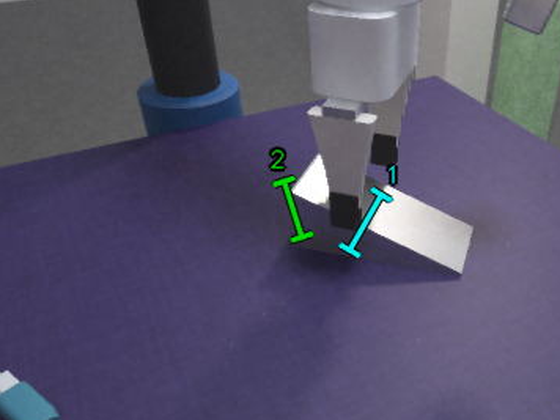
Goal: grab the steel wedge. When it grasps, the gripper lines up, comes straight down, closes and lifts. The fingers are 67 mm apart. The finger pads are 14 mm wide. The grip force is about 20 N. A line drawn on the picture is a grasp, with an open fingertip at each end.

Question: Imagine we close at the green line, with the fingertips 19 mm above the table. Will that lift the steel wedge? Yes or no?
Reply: No
